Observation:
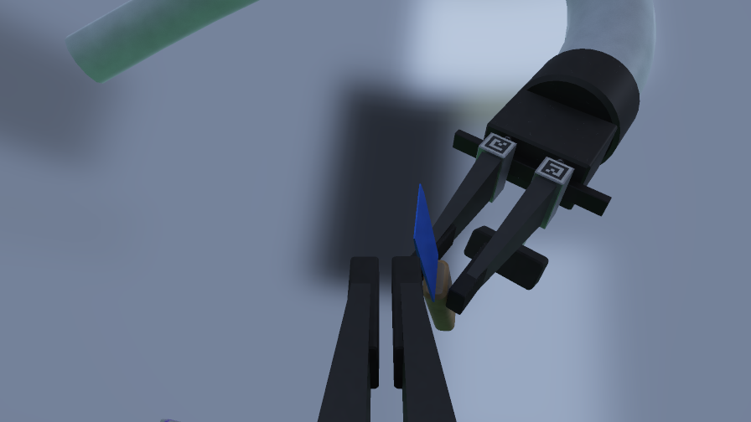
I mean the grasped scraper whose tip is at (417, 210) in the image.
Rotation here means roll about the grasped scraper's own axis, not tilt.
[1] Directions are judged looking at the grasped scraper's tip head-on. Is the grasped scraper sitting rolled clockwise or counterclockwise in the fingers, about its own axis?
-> Counterclockwise

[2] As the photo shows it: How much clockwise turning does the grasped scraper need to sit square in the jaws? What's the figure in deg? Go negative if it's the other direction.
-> 28
